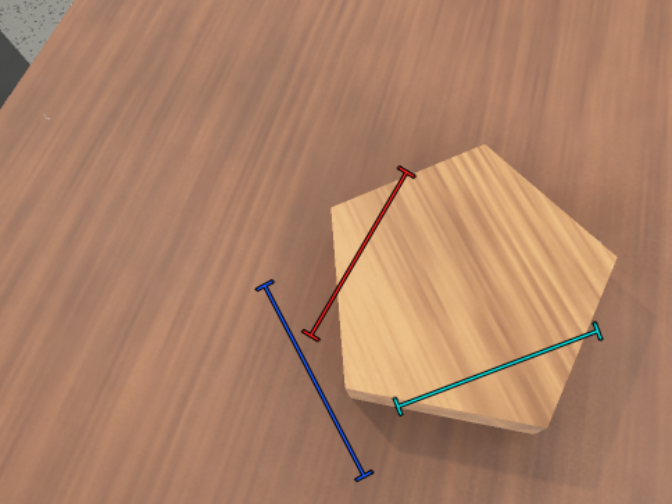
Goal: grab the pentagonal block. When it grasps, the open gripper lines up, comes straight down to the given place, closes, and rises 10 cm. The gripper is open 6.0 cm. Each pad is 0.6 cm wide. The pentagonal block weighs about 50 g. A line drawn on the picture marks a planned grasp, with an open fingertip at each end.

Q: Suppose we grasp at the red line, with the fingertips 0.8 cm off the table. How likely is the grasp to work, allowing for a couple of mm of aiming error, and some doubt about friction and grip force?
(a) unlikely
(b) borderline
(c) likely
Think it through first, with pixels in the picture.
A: Open fingertips: (310, 335) and (406, 172)
Way in: clear.
The fingers overlap it by 1.0 cm from their tips.
They meet a corner or a slope.
That's too steep for friction to hold.
Answer: a
